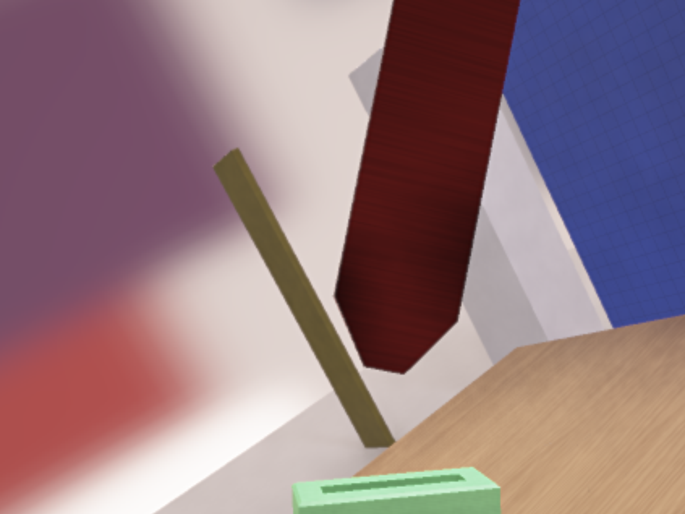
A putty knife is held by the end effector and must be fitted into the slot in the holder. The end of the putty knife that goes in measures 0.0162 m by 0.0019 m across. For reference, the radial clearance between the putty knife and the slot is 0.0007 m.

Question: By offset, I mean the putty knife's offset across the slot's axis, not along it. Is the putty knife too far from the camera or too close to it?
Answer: Too far from the camera, by 4 mm.
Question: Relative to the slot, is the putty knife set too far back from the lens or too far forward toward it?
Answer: Too far back from the lens, 4 mm.
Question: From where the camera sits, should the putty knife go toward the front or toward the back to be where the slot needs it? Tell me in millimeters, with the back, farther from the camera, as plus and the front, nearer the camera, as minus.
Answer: -4 mm
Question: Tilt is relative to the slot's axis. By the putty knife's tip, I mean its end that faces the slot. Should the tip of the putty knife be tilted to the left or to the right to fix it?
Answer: The tip should be tilted to the right.
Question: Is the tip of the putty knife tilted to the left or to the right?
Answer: The tip is tilted to the left.
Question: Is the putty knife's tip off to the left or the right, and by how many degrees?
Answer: The left, 13°
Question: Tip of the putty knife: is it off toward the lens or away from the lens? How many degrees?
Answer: Toward the lens, 5°
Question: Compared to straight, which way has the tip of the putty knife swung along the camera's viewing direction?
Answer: Toward the camera
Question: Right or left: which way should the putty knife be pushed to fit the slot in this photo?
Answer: It should be pushed to the right.
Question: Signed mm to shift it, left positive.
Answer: -1 mm
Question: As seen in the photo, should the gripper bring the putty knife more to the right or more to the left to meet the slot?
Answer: It should bring it more to the right.
